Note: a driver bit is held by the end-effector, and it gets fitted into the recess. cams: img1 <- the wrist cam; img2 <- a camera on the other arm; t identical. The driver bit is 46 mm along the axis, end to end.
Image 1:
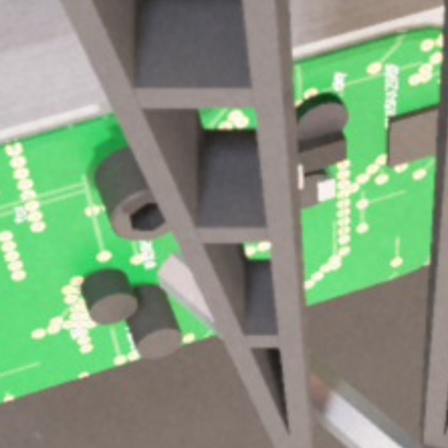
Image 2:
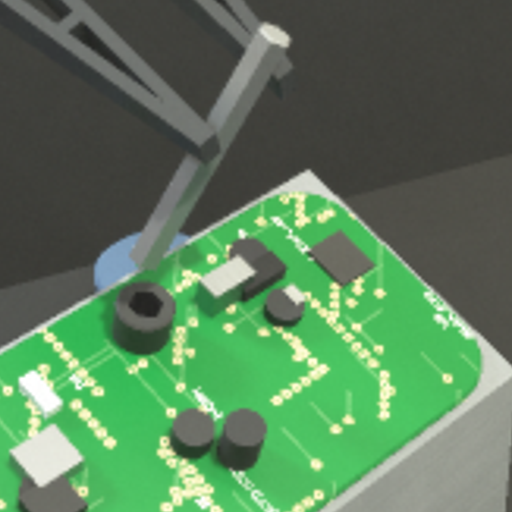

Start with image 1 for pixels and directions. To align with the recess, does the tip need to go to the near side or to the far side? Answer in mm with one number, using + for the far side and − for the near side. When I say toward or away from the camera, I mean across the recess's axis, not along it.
+2.2
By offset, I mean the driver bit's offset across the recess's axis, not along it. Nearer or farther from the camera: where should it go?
farther
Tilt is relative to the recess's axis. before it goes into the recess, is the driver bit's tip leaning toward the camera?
yes
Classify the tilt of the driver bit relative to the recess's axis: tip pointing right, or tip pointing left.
left
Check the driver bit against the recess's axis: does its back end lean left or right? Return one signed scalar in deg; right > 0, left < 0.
+25
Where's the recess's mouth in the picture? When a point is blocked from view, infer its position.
[150, 217]
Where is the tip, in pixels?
[171, 265]
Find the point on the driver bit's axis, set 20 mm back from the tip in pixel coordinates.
[287, 364]
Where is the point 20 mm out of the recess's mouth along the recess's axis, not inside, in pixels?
[199, 342]
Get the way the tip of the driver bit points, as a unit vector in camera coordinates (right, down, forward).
[-0.72, -0.61, 0.33]
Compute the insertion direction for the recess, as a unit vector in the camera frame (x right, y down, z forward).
[-0.36, -0.81, 0.45]
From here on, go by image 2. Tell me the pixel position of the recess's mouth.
[146, 304]
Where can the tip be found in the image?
[143, 261]
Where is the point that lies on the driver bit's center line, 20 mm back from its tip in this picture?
[197, 167]
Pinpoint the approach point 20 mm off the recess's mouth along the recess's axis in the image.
[158, 231]
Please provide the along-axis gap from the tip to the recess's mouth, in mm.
9.7
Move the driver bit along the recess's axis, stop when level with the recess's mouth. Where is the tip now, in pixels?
[137, 295]
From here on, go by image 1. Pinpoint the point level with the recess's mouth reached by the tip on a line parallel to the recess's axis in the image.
[148, 206]
